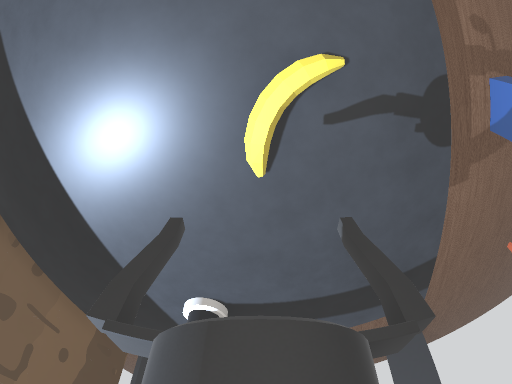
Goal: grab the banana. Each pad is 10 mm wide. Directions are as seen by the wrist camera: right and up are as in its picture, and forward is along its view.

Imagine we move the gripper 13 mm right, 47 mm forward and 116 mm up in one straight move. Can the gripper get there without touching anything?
Yes.
